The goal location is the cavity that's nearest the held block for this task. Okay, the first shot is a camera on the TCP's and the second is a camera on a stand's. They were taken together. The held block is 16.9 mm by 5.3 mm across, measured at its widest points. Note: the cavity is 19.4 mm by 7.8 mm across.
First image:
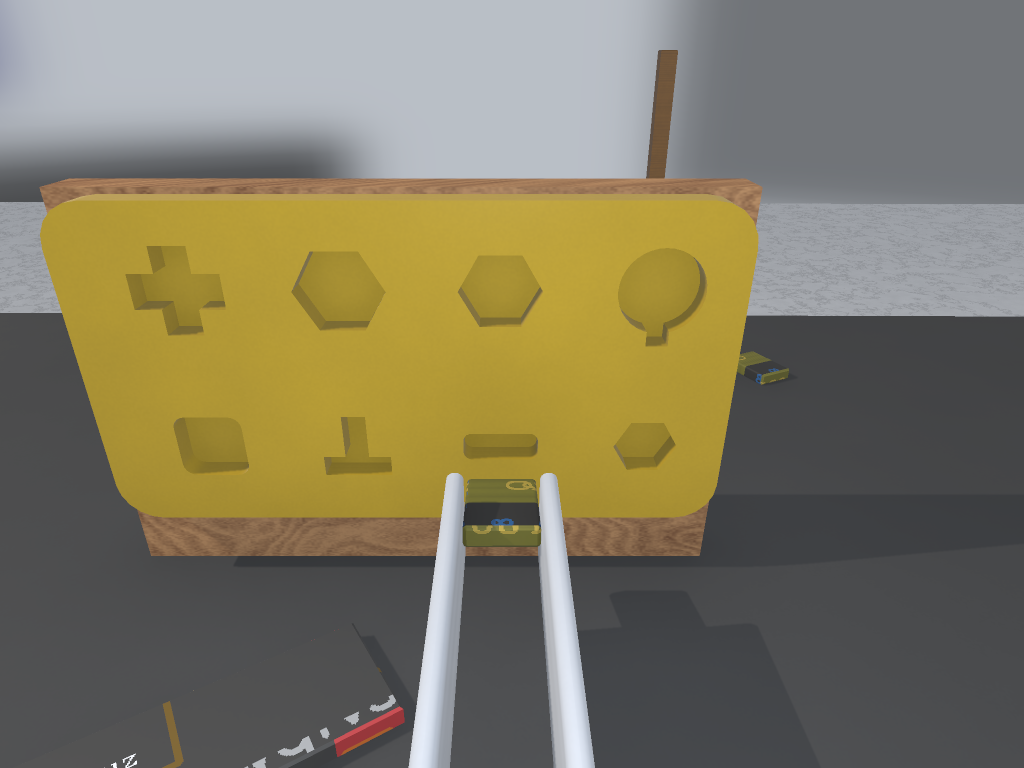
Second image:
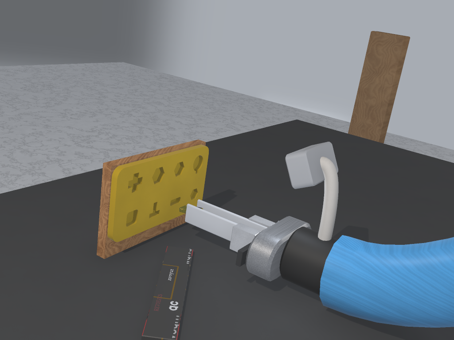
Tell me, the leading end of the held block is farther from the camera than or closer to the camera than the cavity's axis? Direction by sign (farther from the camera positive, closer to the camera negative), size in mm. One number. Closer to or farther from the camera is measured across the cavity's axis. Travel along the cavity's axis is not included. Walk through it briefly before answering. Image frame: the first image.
The first image: leading end at x=501, y=487, cavity at x=500, y=446
The second image: leading end at x=183, y=207, cavity at x=175, y=201
Let g be the gap along the axis, d the offset away from the first image's camera, and s the offset to the right in the first image
s ≈ 0.2 mm
In the first image it looks 10.0 mm out along the axis: 0.52 g + 0.86 d = 10.0
In the second image it looks 11.6 mm out along the axis: 0.84 g + 0.25 d + 0.49 s = 11.6
Solving: g = 12.5 mm, d = 4.1 mm
Final answer: 4.1
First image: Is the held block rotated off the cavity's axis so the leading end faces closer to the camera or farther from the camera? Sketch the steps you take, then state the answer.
If it were straight, the held block would be seen about 35° from end-on
It's seen about 27° from end-on
Its back end leans 35 - 27 = 8° closer to the camera, so its leading end points farther from the camera
Final answer: Farther
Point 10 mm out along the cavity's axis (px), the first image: x=500, y=467
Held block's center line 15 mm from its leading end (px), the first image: x=501, y=517
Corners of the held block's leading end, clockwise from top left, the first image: x=470, y=480, x=532, y=480, x=532, y=493, x=470, y=493
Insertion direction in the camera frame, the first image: [0.00, -0.46, 0.89]
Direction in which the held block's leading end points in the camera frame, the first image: [0.00, -0.33, 0.94]
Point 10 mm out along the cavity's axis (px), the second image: x=181, y=204
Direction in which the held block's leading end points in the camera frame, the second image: [-0.84, -0.16, 0.52]
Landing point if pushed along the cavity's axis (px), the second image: x=175, y=204
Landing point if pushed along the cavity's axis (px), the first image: x=501, y=460
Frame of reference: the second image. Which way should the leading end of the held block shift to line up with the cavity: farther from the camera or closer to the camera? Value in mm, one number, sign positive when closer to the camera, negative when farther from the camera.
2.2
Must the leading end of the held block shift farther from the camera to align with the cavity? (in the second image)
No
